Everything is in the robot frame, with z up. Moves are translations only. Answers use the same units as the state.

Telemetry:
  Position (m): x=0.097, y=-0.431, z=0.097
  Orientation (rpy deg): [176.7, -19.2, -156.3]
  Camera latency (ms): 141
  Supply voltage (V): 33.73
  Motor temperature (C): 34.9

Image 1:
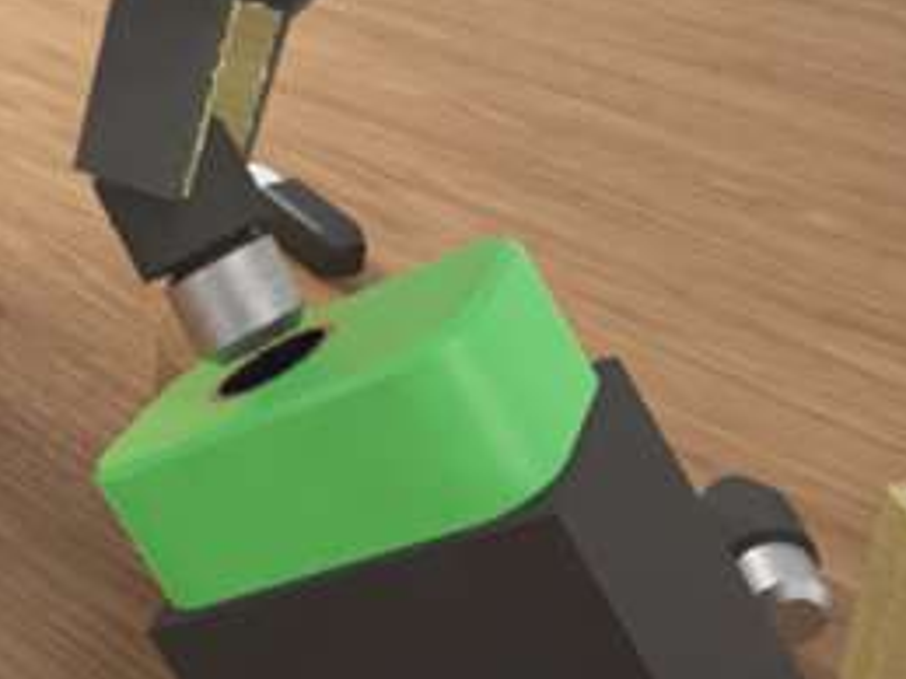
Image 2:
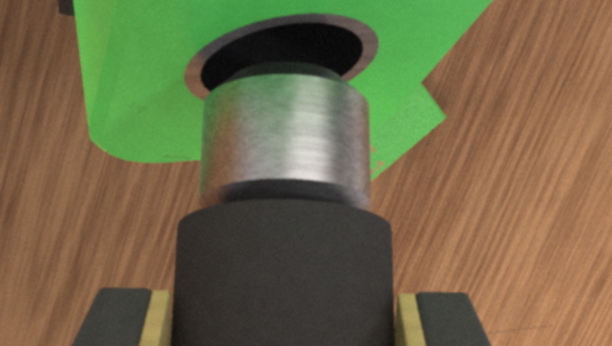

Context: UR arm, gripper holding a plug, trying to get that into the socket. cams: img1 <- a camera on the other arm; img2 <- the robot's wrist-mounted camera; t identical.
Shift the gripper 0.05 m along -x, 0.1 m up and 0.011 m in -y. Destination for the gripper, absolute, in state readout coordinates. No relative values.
x=0.047, y=-0.442, z=0.197
